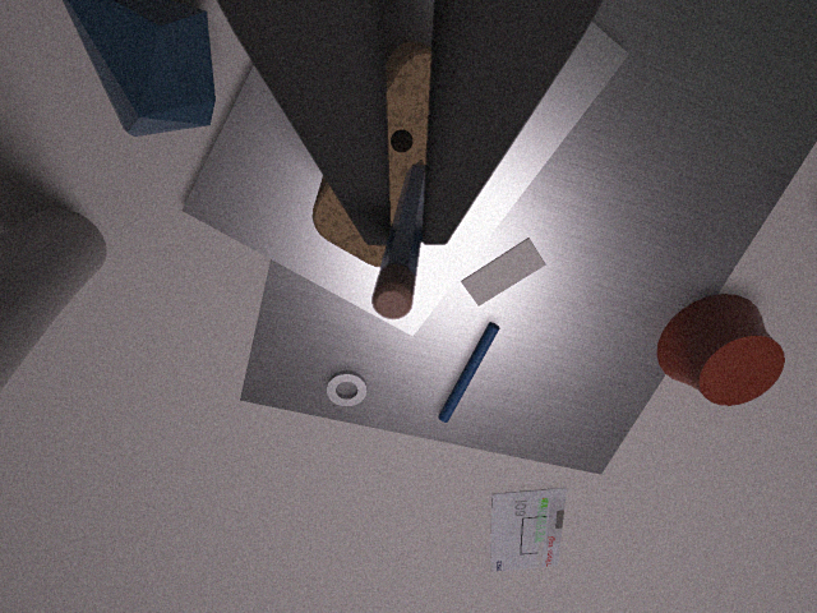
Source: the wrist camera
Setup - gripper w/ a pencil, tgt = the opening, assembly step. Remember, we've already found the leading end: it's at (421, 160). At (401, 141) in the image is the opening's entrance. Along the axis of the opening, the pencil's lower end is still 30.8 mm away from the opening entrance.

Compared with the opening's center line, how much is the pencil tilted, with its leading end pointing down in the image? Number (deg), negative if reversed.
-1
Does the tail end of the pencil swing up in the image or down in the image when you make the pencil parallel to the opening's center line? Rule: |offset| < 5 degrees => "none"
none
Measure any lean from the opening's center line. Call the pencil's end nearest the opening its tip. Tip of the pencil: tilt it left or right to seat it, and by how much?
Left by 8°
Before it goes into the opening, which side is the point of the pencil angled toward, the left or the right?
It's angled toward the right.
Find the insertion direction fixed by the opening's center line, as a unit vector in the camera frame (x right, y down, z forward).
[-0.06, -0.47, 0.88]
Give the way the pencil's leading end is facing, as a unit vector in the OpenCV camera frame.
[0.07, -0.49, 0.87]
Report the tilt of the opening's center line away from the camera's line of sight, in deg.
12 degrees
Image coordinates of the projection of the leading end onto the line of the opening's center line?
(406, 161)
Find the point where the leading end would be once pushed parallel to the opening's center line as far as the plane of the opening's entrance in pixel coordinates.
(414, 140)
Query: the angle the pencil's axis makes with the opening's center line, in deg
8 degrees
